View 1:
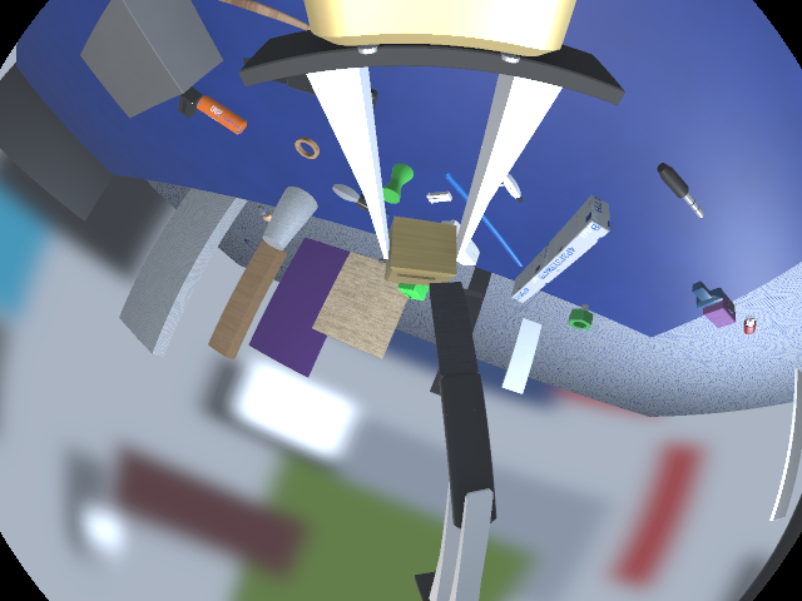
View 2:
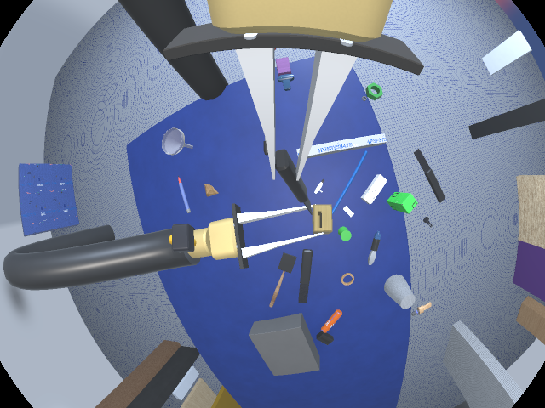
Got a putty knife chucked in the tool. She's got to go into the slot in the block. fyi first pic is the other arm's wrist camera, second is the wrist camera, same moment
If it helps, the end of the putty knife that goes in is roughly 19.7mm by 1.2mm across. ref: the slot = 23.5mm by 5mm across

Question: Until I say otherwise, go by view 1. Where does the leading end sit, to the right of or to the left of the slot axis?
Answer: right
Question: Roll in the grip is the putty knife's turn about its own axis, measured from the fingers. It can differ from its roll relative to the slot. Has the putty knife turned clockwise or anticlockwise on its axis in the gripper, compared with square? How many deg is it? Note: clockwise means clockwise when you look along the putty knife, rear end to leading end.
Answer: anticlockwise, 6.7°
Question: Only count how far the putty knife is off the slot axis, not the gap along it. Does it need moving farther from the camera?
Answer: Yes.
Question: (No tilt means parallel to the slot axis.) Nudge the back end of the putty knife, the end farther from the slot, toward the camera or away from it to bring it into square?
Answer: Away from it
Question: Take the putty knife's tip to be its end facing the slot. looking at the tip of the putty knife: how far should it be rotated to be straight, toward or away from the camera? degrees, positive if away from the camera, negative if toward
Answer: -11.5°
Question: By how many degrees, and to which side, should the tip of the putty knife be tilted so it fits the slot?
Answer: 9.1° to the right
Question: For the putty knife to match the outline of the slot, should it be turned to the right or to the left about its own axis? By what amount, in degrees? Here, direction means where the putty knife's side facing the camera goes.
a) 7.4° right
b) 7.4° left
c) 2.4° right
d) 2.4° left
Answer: a
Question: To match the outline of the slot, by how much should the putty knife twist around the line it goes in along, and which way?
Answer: Clockwise, 7.4°.
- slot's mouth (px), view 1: (416, 276)
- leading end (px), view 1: (445, 282)
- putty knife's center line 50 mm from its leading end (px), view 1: (459, 371)
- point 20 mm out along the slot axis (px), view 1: (414, 310)
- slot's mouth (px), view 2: (320, 219)
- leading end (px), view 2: (311, 208)
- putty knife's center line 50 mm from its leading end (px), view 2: (303, 195)
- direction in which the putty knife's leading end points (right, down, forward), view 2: [0.36, 0.34, 0.87]
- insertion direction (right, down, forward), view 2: [0.14, 0.25, 0.96]
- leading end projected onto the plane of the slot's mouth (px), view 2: (310, 209)
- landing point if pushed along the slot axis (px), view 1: (445, 273)
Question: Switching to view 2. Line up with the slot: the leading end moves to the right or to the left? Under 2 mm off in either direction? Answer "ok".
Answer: right
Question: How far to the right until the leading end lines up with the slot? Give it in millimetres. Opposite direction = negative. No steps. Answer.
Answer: +12
